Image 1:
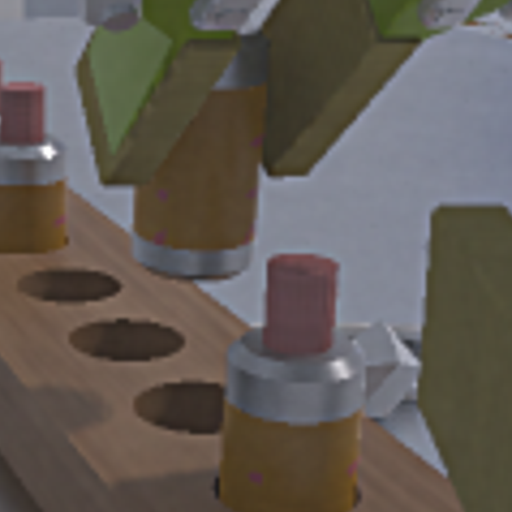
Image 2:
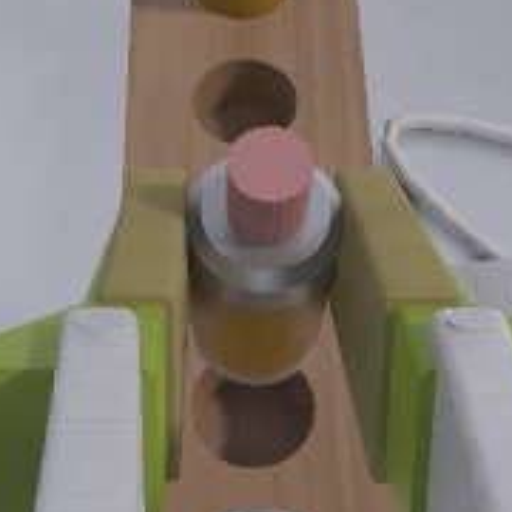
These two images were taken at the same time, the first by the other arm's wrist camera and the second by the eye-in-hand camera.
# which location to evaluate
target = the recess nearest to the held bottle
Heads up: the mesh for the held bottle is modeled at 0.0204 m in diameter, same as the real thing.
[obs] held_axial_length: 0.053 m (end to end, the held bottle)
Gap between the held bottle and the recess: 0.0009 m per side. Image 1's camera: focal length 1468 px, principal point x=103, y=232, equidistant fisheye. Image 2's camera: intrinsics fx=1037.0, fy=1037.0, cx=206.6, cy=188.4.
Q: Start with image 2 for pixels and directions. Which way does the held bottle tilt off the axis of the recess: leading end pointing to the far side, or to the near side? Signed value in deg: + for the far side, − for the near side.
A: 2

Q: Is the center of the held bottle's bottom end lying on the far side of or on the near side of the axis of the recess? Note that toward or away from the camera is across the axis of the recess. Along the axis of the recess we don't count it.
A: far side

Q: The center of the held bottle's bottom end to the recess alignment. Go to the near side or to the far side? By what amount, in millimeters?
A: 5 mm to the near side
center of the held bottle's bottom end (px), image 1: x=191, y=265
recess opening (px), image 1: x=197, y=406
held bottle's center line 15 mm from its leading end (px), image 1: x=197, y=179
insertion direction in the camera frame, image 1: [-0.02, 0.96, 0.29]
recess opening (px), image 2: x=252, y=406
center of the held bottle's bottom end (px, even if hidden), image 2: x=254, y=327
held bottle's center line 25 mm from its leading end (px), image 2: x=261, y=262
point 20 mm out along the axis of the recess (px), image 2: x=254, y=365
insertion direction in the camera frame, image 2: [0.02, 0.51, 0.86]
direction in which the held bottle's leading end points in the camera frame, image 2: [0.01, 0.48, 0.88]
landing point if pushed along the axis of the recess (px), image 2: x=252, y=378
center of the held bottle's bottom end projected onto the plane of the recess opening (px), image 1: x=186, y=395
